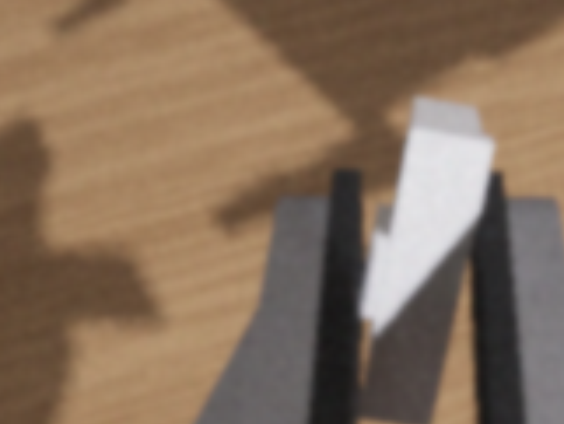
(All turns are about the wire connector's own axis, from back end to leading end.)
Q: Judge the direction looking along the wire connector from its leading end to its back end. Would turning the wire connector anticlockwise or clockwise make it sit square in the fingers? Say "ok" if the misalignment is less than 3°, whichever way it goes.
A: clockwise
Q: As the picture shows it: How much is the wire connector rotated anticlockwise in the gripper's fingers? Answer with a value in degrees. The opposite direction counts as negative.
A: -10
